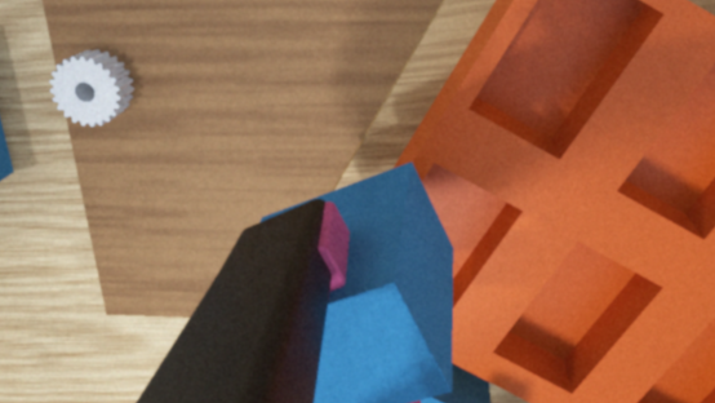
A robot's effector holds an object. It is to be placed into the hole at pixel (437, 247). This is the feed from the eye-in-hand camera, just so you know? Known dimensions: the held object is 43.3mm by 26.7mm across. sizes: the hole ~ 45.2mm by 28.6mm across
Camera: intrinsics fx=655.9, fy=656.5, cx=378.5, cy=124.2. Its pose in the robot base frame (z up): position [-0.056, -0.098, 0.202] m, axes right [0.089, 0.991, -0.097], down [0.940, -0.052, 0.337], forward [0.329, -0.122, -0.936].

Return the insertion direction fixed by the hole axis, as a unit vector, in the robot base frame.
[0.00, 0.00, -1.00]
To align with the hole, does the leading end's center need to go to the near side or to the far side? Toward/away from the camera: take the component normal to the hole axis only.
Far side
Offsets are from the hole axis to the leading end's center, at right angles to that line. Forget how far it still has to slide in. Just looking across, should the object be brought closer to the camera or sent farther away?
farther away
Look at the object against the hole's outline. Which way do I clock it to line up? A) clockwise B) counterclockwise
B
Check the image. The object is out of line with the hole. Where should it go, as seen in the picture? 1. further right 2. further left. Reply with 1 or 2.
1
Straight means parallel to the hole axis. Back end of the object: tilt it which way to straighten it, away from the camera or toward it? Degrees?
Toward the camera, 3°
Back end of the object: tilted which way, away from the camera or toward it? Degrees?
Away from the camera, 3°
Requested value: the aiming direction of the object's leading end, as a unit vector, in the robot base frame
[-0.05, 0.02, -1.00]
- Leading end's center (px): [357, 231]
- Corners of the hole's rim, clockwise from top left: [434, 162], [523, 211], [441, 325], [358, 282]
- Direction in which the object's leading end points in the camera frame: [0.11, -0.38, 0.92]
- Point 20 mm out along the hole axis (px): [436, 287]
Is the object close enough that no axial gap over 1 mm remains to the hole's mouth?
No
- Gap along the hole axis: 15.9 mm
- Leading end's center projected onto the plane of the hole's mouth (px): [364, 204]
